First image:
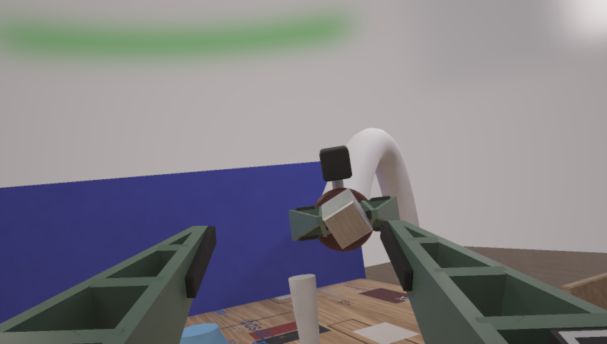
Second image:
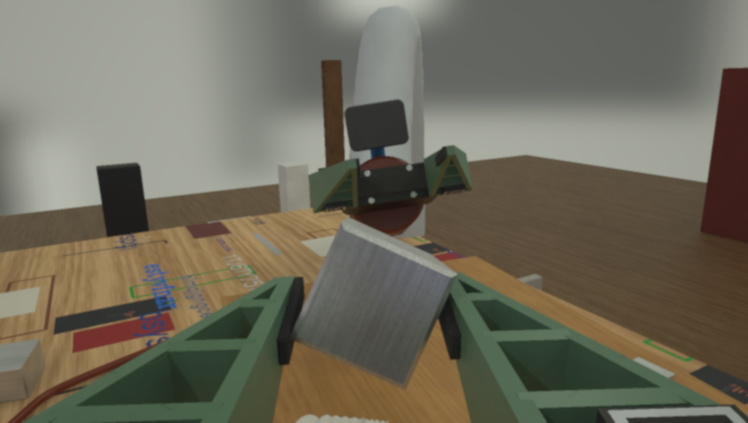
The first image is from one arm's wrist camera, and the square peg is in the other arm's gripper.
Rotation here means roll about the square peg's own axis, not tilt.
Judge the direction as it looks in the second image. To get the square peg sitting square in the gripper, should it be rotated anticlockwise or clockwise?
Anticlockwise
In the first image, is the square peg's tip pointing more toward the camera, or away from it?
Toward
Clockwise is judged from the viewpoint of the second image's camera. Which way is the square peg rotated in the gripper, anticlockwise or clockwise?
Clockwise
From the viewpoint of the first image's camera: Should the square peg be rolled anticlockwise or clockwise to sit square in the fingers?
Clockwise
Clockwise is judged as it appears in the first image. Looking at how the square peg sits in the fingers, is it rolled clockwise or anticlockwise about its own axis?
Anticlockwise
